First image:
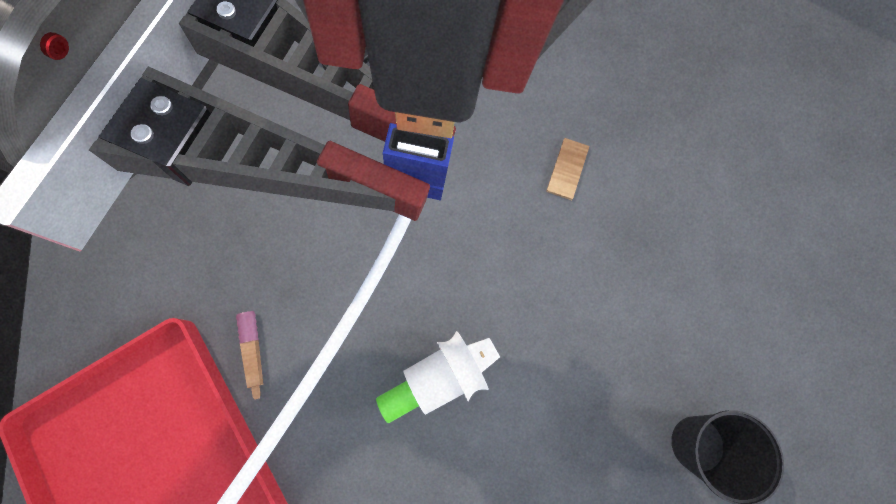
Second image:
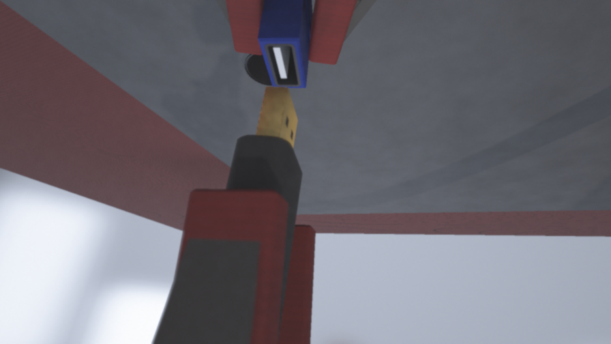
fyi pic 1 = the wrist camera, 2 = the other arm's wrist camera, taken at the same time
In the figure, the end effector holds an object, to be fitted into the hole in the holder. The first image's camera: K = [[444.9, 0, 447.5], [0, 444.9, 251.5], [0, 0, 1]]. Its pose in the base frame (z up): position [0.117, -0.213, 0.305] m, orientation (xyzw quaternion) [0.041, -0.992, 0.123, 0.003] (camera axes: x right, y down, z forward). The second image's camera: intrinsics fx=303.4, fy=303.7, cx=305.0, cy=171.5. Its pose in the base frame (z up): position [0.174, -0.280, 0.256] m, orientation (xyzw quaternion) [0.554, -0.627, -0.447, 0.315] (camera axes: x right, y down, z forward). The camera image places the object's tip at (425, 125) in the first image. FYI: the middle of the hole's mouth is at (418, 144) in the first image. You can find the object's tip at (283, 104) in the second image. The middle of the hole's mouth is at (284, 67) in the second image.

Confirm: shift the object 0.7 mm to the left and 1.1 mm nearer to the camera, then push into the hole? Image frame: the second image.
No. Swing the object's back end 3° to the right, pivoting on its leading end. Roll it 2° clockwise, as seen from its back end. Then make that move, and guide it straight in.

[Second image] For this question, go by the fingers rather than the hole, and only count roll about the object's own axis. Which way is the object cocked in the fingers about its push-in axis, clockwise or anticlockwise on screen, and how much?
clockwise, 3°
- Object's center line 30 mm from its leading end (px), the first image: (428, 29)
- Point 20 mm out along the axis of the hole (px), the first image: (421, 93)
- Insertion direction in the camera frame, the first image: [-0.09, 0.24, 0.97]
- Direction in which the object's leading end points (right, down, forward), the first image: [-0.06, 0.20, 0.98]
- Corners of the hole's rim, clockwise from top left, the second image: (267, 45), (291, 45), (298, 84), (278, 84)
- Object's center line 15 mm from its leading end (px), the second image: (270, 171)
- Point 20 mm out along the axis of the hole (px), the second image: (273, 153)
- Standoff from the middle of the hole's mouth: 8.3 mm
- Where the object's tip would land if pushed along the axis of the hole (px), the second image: (287, 70)
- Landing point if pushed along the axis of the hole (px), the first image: (424, 143)
